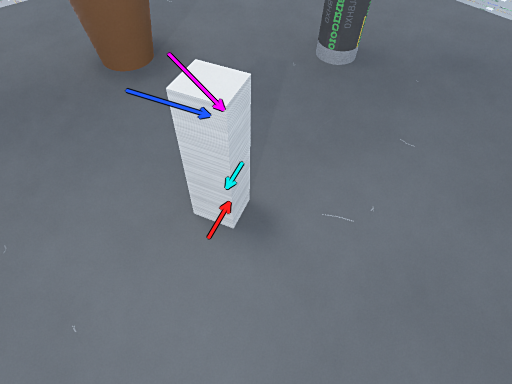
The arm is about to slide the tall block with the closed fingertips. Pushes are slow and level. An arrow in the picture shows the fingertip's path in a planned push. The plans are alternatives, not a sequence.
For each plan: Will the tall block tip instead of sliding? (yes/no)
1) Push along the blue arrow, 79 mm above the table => yes
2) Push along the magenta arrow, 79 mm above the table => yes
